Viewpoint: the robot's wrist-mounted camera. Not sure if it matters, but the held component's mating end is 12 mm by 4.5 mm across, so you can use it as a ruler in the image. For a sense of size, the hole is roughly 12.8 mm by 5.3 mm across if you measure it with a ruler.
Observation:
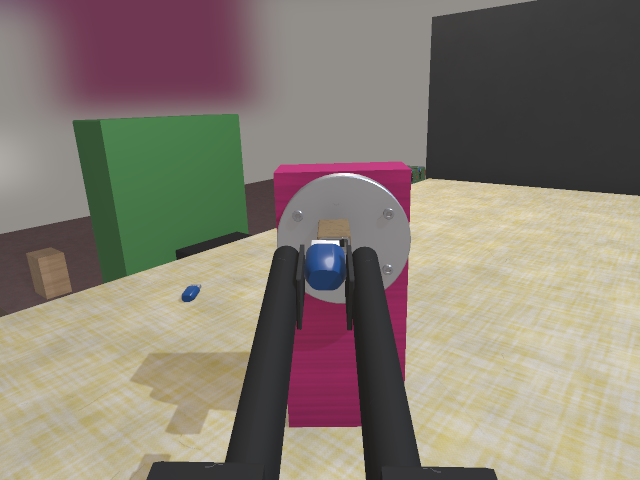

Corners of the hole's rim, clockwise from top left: (320, 239), (347, 239), (347, 249), (320, 250)
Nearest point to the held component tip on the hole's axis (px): (334, 257)
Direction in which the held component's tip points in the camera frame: [0.01, -0.33, 0.94]
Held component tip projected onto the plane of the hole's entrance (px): (325, 233)
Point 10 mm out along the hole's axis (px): (334, 251)
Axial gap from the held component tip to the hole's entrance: 17.6 mm
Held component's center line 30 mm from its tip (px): (325, 273)
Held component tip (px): (325, 245)
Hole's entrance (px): (334, 244)
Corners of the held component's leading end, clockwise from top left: (311, 239), (339, 240), (339, 250), (311, 249)
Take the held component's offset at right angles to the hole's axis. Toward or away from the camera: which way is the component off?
Toward the camera
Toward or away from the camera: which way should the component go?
Away from the camera
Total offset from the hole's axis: 6.8 mm
